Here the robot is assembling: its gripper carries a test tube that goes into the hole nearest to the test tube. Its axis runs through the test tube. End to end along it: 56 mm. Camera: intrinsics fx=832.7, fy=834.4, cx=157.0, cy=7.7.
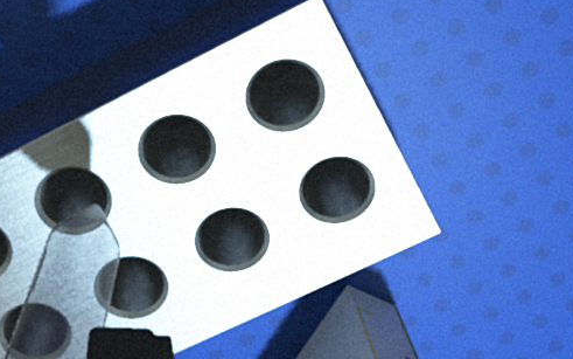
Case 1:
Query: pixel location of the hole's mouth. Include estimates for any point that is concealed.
(73, 201)
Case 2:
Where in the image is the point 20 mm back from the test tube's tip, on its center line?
(76, 273)
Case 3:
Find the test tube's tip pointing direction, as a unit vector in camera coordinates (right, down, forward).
[0.09, -0.33, 0.94]
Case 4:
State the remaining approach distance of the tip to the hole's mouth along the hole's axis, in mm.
10 mm
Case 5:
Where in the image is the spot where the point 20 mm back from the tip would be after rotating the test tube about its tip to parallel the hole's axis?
(86, 272)
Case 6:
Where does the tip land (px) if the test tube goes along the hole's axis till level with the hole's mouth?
(96, 186)
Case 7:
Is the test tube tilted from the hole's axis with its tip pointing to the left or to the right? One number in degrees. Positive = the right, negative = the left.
5
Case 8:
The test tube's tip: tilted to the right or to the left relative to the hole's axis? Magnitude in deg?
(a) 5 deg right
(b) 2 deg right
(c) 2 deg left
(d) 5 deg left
a
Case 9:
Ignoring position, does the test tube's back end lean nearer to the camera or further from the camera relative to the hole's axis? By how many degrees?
1 deg further
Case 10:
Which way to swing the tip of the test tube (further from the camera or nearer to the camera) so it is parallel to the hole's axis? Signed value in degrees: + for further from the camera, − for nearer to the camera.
1
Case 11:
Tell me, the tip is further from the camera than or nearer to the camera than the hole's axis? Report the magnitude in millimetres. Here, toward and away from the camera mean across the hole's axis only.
4 mm nearer
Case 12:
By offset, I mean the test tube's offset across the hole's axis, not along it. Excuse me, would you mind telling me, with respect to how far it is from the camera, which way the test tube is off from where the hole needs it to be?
Too near the camera
